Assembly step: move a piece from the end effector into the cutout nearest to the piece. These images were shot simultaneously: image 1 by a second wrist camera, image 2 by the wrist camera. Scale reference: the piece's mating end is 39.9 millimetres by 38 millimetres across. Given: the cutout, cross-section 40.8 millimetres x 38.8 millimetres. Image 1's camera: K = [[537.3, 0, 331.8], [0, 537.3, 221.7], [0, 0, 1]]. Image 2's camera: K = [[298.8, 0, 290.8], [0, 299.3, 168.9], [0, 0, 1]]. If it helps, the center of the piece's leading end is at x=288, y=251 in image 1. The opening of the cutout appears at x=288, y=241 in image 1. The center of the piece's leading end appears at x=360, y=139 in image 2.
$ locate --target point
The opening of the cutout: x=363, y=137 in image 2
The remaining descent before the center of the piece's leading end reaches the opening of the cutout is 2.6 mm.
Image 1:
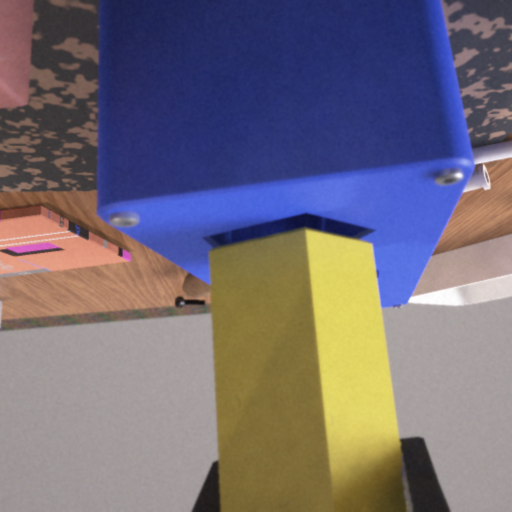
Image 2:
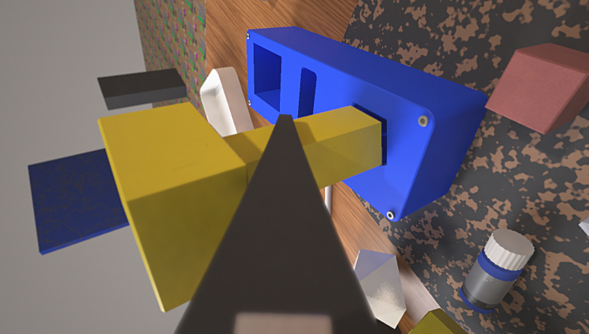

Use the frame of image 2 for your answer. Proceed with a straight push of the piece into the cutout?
Yes. It's lined up and straight, so guide it straight in.
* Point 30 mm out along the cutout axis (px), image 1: x=300, y=363
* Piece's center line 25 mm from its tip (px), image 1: x=298, y=352
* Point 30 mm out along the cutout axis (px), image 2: x=324, y=150
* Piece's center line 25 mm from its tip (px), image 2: x=328, y=149
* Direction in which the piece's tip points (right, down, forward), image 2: [0.83, -0.28, 0.48]
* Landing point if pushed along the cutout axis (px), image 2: x=363, y=138
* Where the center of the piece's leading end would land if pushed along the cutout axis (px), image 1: x=287, y=241

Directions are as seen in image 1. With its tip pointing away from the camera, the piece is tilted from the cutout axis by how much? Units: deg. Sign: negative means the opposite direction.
0
